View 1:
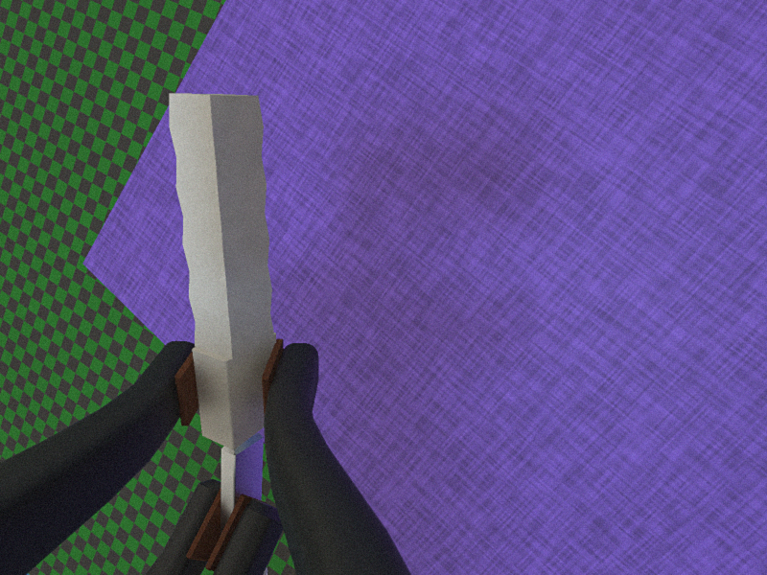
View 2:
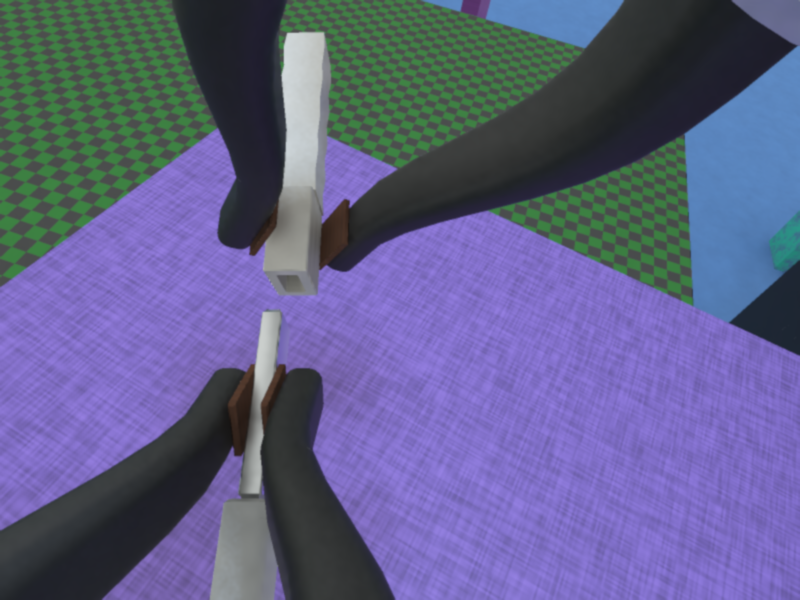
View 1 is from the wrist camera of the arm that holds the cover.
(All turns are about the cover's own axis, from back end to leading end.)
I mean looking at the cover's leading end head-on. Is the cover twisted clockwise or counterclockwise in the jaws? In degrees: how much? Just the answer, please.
31° counterclockwise
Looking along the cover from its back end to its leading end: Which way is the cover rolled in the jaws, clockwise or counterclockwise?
Clockwise
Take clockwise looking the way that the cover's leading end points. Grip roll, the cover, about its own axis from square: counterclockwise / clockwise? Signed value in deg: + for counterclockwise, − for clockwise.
-31
